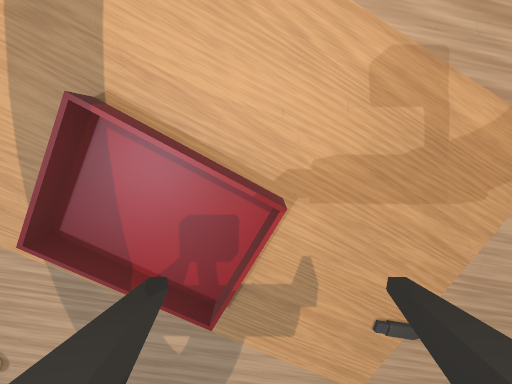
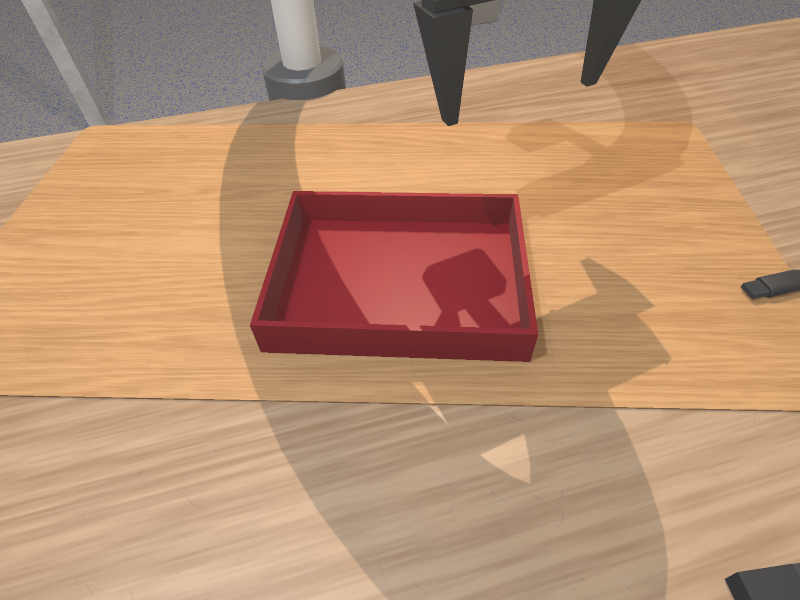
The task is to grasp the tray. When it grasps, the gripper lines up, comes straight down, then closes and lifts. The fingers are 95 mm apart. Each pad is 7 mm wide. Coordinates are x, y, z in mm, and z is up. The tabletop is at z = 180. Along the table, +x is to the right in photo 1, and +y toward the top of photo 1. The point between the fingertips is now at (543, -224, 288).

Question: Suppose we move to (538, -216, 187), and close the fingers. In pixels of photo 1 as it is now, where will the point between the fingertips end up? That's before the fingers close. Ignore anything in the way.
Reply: (260, 198)

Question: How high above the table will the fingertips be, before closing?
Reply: 7 mm

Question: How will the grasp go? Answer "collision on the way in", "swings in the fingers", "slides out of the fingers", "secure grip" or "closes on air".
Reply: secure grip

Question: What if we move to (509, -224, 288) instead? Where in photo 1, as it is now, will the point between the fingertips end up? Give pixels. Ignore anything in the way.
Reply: (198, 283)

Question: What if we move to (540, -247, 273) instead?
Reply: (266, 302)
